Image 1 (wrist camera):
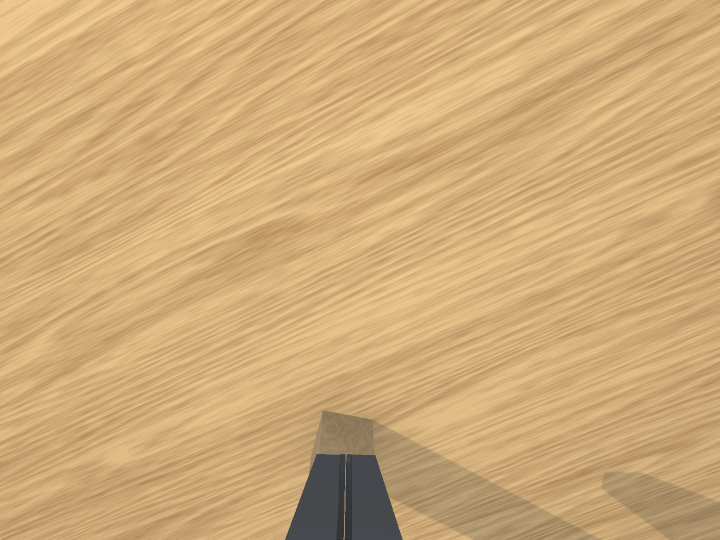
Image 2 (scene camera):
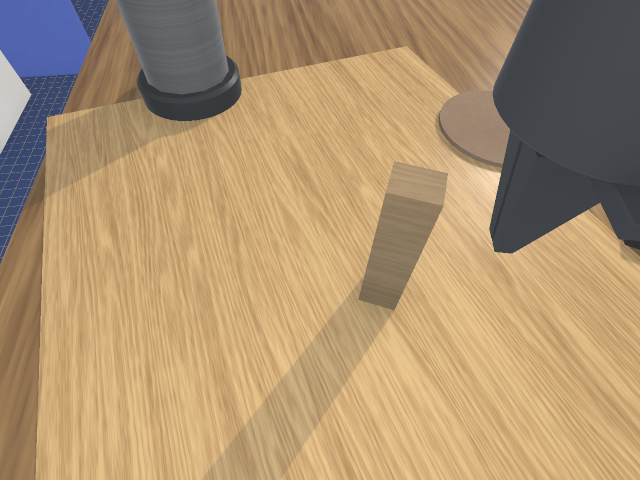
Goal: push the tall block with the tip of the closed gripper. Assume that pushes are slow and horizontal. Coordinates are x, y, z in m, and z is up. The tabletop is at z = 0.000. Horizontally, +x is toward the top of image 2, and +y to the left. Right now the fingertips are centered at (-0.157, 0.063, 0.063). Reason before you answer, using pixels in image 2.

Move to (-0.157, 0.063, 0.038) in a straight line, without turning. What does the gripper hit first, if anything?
Path of the gripper's tip: (499, 242) to (478, 269)
Height above the table: 0.063 m to 0.038 m
Nothing is in the way.
Answer: Nothing
